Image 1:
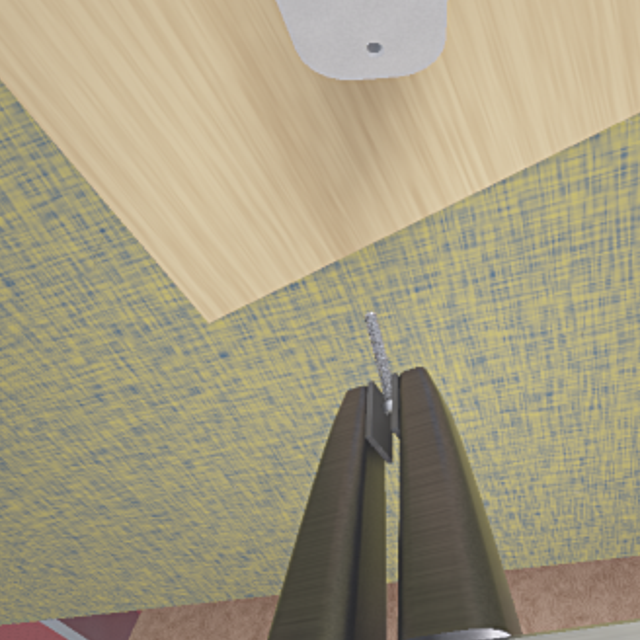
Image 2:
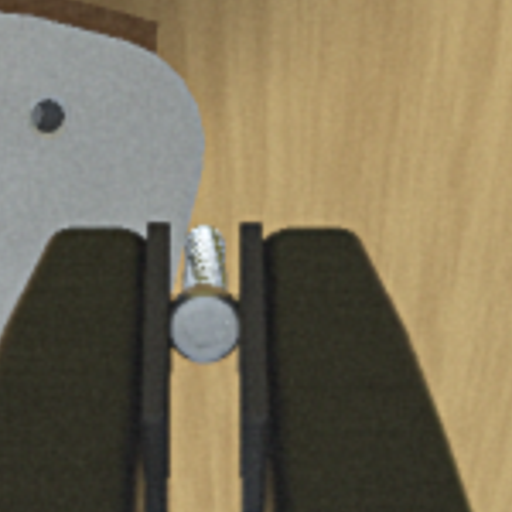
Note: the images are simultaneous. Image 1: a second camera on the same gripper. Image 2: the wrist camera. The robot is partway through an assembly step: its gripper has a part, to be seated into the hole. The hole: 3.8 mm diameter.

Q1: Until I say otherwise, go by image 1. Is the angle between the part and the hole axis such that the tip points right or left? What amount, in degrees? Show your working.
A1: Tip at (370, 314)
20 mm back along its center line: (390, 398)
If it were straight, that would be at (372, 402)
The difference has a component of 18.7 px right
At about 4.5 px/mm, that's 18.7 / 4.5 = 4.2 mm
Its tail end leans asin(4.2 / 20) = 12° that way, so its tip points left
Final answer: Left, 12°
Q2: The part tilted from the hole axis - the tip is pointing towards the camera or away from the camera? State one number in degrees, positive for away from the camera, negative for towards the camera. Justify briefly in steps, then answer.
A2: If it were straight, the part would be seen about 81° from end-on
It's seen about 68° from end-on
Its tail end leans 81 - 68 = 13° towards the camera, so its tip points away from the camera
Final answer: 13
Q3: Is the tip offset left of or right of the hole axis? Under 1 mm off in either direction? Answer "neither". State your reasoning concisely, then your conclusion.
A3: Tip at (370, 314), hole at (374, 50)
Gap along the axis ≈ 66.0 mm
Pushed straight in, it lands at (364, 26)
Its miss has a component of 9.0 px left
Scale that way ≈ 4.23 px/mm
Offset = 9.0 / 4.23 = 2.1 mm
Final answer: Left
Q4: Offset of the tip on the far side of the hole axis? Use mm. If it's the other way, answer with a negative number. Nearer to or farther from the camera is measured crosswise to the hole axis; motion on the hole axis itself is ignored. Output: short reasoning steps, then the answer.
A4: Tip at (370, 314), hole at (374, 50)
Gap along the axis ≈ 66.0 mm
Pushed straight in, it lands at (364, 26)
Its miss has a component of 24.2 px towards the camera
Scale that way ≈ 3.14 px/mm
Offset = 24.2 / 3.14 = 7.7 mm
Final answer: -7.7
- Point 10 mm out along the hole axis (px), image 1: (374, 91)
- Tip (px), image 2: (204, 243)
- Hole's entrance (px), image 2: (49, 116)
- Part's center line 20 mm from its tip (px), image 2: (204, 315)
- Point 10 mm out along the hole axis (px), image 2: (66, 118)
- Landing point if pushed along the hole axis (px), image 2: (42, 187)
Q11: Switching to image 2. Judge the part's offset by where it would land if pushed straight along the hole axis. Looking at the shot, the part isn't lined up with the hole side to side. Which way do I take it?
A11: Right
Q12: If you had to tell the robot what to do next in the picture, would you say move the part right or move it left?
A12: I'd say move it right.
